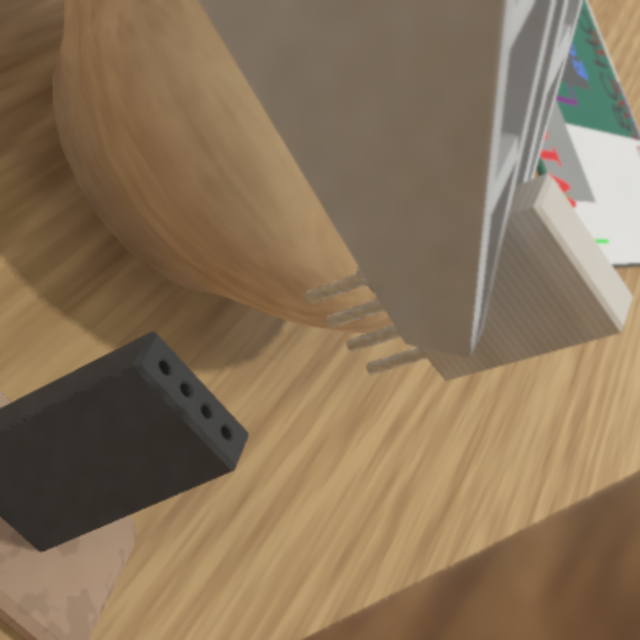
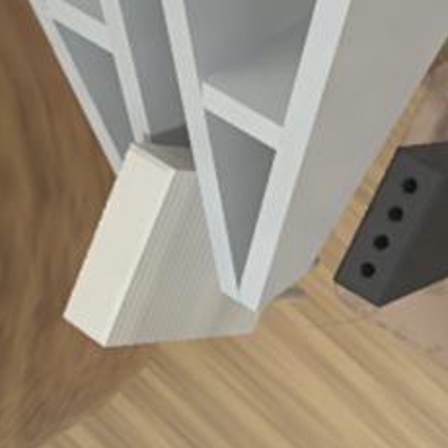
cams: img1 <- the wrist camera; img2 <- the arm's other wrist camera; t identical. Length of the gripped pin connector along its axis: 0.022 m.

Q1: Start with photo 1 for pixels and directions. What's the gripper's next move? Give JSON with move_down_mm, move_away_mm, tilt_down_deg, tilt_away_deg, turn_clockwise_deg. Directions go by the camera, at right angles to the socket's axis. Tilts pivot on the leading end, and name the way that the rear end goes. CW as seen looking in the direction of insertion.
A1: {"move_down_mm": 0.0, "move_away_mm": 0.1, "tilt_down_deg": -5, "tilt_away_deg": 11, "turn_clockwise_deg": 2}
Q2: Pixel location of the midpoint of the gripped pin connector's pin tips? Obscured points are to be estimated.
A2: (340, 333)
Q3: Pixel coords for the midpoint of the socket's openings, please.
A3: (197, 400)
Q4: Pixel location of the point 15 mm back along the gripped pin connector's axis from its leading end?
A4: (499, 282)
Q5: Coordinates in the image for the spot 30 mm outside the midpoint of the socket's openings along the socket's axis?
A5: (512, 253)
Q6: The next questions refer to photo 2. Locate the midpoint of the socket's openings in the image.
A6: (387, 228)
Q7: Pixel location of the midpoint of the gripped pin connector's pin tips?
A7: (320, 246)
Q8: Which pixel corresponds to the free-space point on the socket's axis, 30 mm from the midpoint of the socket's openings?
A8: (230, 272)
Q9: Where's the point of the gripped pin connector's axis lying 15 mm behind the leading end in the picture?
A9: (191, 245)
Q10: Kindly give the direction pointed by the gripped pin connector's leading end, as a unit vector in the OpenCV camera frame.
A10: [0.55, -0.06, 0.83]
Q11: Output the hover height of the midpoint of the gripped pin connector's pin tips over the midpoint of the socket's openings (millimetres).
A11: 15
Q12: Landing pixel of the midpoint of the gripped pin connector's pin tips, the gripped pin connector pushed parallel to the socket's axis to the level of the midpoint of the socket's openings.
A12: (387, 227)
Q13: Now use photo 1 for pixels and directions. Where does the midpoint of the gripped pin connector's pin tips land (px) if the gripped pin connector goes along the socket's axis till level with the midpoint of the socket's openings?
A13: (196, 400)
